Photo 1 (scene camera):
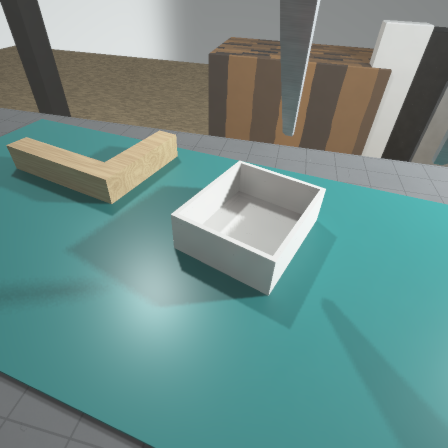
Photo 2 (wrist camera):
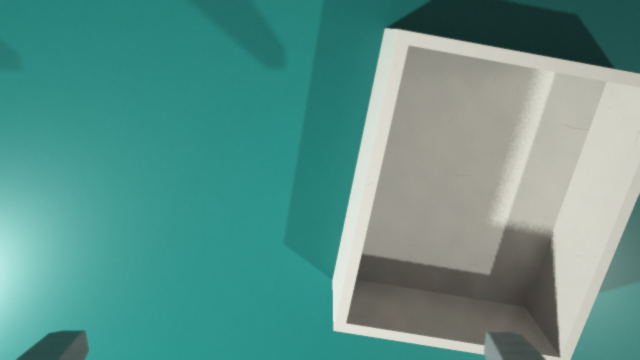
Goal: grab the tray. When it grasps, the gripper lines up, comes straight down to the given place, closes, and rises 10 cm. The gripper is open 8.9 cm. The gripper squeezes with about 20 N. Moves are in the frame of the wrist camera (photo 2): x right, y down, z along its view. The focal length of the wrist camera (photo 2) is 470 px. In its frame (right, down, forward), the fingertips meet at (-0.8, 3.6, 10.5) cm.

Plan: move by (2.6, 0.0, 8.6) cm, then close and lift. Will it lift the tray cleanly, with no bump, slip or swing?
Yes
